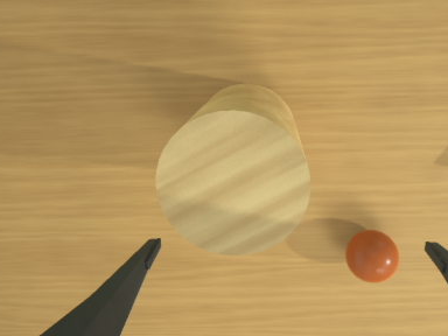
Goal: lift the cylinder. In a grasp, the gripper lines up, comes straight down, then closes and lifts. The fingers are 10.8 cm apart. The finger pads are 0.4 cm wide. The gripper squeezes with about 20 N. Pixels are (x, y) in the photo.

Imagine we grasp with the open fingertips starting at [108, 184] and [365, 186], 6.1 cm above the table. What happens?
It's held firmly, and lifts cleanly.
